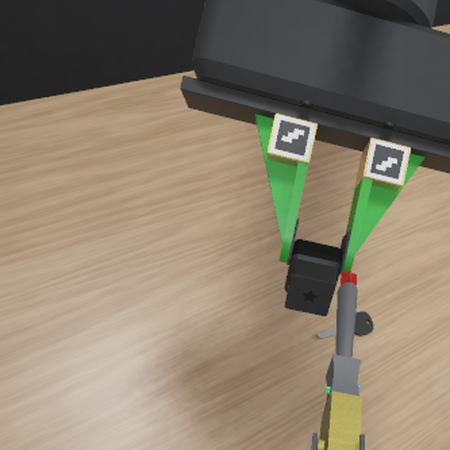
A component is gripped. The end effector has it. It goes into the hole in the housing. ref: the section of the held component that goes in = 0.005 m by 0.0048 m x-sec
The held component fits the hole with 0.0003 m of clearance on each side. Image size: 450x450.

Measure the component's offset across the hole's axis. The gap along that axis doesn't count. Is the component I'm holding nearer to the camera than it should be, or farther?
It's nearer than it should be.
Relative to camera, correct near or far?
Far
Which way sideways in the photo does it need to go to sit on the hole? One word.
left
